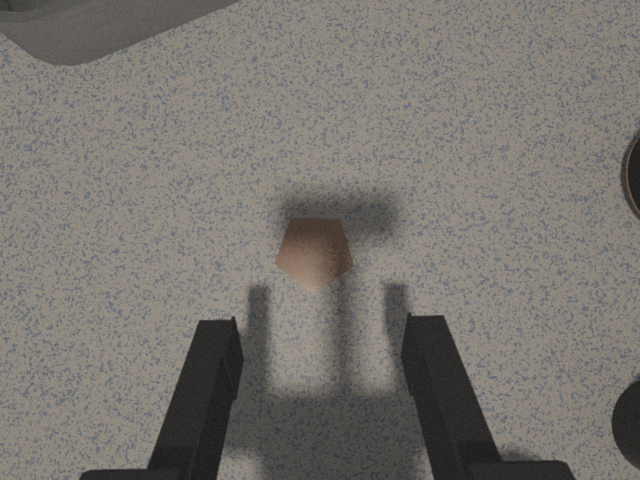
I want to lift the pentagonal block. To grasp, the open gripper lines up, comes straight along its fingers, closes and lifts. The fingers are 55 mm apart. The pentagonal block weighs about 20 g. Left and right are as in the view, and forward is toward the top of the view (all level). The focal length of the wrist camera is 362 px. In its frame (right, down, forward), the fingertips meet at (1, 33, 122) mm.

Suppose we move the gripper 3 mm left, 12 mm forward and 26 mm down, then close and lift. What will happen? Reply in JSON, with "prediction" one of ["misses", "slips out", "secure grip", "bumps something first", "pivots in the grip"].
{"prediction": "misses"}

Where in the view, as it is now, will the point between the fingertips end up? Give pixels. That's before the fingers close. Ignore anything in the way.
(313, 297)

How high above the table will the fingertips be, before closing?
33 mm
